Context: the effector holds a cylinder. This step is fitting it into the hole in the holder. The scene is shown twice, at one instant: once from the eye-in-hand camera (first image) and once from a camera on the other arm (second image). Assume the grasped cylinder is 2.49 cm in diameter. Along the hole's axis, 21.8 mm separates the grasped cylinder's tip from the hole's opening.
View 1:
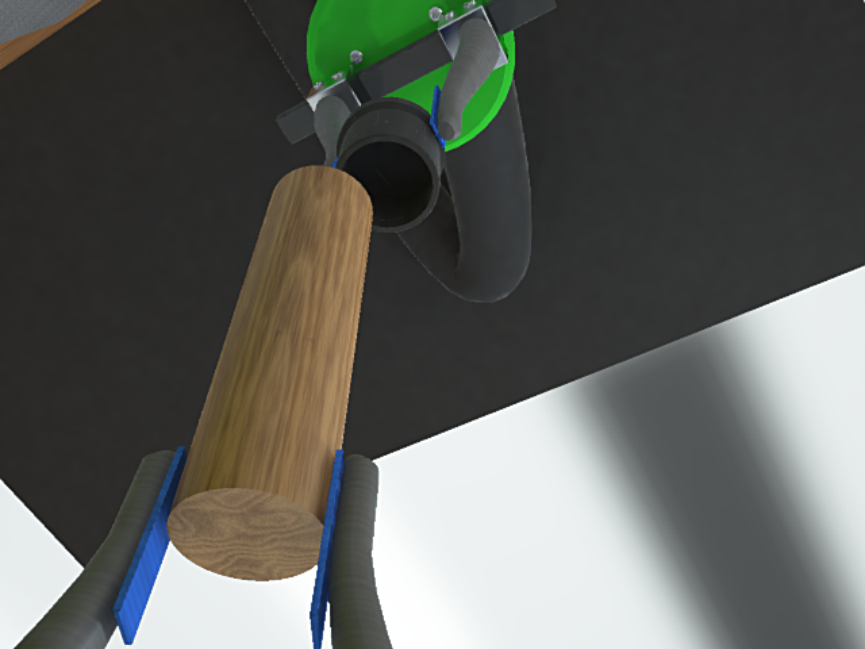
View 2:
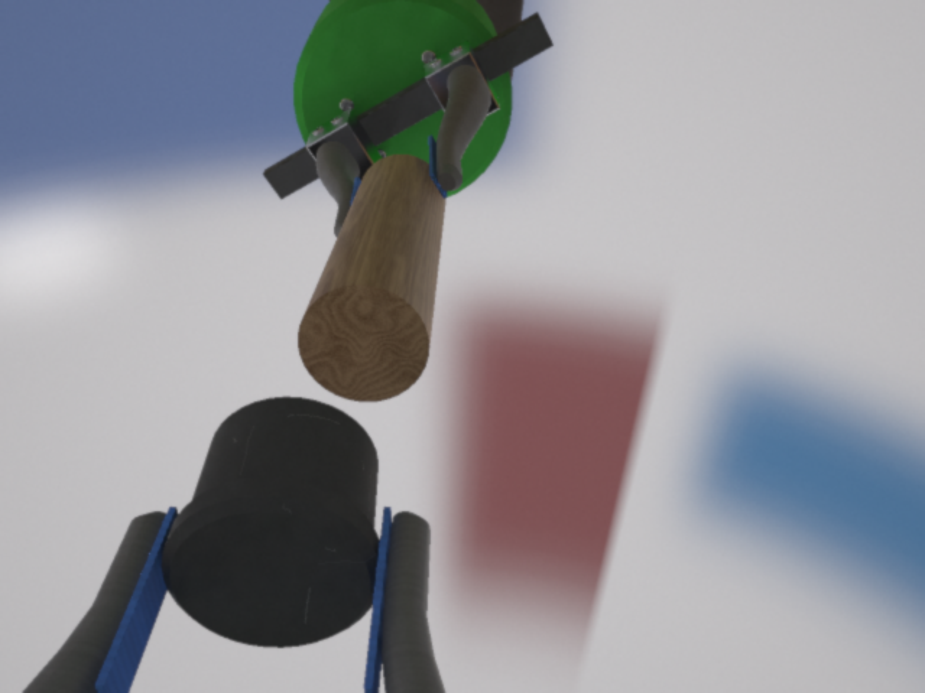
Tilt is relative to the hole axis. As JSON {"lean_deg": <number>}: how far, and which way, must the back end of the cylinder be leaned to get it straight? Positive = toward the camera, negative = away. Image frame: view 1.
{"lean_deg": 6}

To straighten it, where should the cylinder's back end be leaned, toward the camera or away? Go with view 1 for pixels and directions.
It should be leaned toward the camera.

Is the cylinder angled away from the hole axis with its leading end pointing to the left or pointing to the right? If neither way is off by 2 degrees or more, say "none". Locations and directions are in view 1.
none

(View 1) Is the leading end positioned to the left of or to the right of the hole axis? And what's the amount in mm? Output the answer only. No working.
14.7 mm left

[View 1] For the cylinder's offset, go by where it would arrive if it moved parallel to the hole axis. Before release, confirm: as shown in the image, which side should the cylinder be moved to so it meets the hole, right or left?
Right
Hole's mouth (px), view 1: (386, 185)
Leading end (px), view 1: (322, 210)
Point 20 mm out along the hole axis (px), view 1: (381, 219)
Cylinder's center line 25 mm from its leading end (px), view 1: (308, 272)
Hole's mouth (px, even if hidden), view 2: (294, 462)
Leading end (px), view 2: (363, 345)
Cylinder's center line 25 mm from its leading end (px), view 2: (377, 292)
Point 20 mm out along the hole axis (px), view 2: (308, 394)
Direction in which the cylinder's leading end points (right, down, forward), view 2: [-0.02, 0.46, -0.89]
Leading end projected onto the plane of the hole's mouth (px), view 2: (355, 416)
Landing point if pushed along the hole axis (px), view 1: (332, 174)
